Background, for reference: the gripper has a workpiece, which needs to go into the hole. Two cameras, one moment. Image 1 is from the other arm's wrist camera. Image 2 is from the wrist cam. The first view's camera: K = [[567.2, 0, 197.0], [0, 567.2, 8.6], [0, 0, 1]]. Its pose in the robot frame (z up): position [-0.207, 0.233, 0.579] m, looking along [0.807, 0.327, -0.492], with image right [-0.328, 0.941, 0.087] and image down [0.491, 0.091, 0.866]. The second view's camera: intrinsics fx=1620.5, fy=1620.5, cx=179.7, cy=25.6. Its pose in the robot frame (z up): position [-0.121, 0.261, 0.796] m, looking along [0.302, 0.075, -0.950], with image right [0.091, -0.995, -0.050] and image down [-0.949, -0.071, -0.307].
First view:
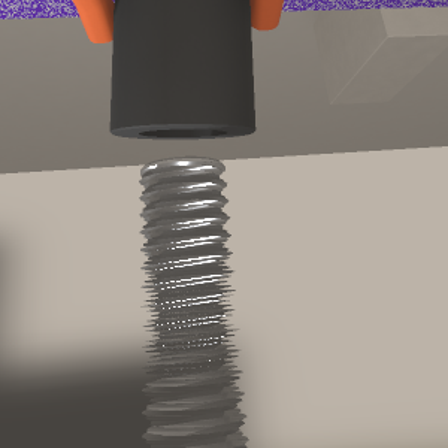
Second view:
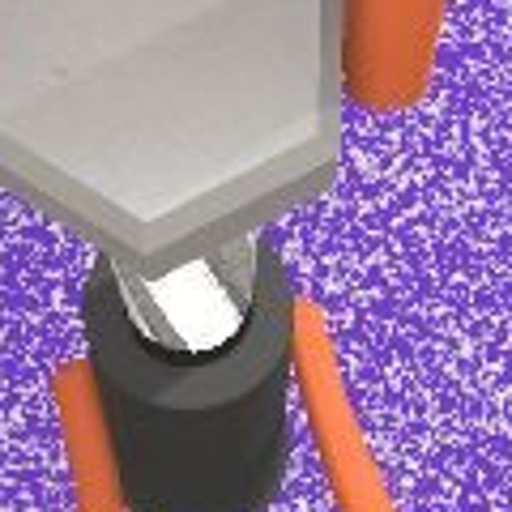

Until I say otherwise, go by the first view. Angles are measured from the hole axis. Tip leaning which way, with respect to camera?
Away from the camera.

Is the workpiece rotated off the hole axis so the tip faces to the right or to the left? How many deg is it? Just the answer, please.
Left, 3°

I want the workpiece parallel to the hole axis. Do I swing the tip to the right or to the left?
Right

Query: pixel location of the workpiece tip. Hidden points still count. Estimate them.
(182, 166)

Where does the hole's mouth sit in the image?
(183, 133)

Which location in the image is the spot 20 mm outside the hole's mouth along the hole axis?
(183, 225)

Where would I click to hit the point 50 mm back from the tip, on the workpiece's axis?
(195, 437)

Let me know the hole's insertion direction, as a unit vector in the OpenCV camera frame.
[-0.01, -0.95, 0.30]

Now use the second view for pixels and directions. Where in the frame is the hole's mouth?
(188, 304)

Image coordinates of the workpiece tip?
(188, 287)

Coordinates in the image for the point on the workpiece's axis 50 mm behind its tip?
(179, 219)

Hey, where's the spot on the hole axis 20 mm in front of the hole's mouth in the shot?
(184, 255)

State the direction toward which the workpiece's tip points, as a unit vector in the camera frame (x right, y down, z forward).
[0.03, 0.32, 0.95]

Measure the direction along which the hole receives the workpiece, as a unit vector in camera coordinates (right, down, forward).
[0.03, 0.51, 0.86]

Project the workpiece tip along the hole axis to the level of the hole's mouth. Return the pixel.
(189, 305)

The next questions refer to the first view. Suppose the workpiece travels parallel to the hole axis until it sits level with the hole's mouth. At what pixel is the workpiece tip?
(182, 133)

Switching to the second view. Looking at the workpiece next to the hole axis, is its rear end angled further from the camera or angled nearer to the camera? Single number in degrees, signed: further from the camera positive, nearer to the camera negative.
-12

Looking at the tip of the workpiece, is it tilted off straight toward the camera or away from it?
Away
